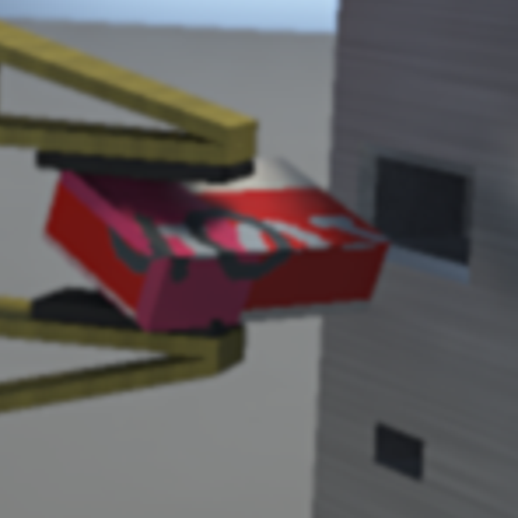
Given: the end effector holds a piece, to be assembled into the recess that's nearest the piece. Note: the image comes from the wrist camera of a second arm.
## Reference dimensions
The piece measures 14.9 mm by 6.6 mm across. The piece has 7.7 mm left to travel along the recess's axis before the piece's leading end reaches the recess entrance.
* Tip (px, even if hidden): [331, 233]
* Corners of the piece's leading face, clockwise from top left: [293, 170], [389, 245], [371, 297], [277, 221]
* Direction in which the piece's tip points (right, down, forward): [0.74, -0.06, 0.67]
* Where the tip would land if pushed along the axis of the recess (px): [409, 230]
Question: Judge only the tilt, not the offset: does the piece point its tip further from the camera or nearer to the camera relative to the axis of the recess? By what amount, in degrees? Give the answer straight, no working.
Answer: Further, 11.0°
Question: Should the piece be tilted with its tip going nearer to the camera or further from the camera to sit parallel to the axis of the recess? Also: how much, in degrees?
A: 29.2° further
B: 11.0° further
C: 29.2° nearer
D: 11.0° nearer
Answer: D
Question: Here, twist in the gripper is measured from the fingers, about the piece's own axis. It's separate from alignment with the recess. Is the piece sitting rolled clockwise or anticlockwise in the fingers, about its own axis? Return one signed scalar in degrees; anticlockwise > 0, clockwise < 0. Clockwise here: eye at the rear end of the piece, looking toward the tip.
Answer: -20.5
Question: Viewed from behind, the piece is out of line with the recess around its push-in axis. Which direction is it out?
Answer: Clockwise
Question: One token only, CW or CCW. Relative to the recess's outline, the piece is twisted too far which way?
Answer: CW
